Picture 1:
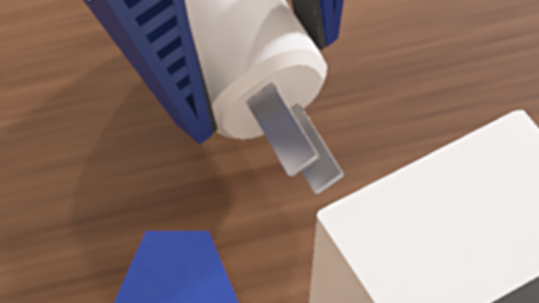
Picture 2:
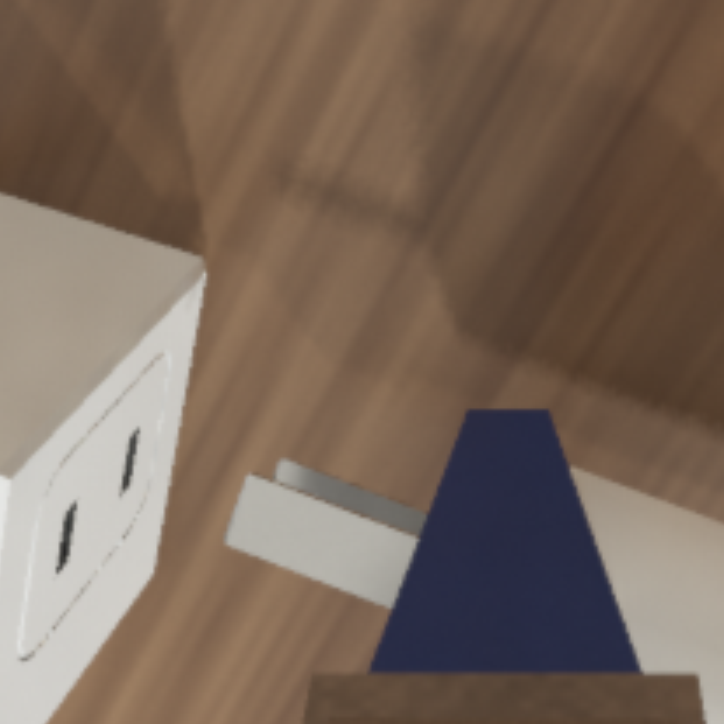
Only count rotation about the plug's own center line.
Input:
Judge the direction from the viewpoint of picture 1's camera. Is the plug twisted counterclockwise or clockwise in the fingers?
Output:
Counterclockwise
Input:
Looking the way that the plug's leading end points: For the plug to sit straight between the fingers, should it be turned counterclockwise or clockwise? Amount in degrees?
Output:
Counterclockwise, 27°
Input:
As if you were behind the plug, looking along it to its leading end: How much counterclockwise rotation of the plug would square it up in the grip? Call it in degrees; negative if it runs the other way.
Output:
27
